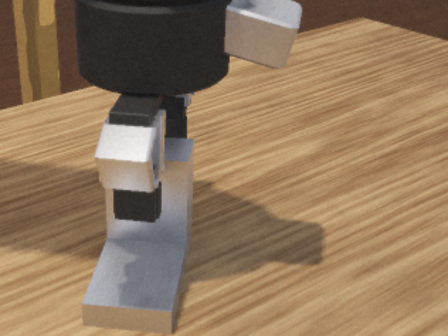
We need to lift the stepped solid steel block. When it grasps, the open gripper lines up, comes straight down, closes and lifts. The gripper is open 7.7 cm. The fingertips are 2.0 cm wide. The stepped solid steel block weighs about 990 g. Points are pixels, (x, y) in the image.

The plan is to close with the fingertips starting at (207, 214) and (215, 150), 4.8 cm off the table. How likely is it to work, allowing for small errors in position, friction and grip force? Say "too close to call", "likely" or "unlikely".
too close to call
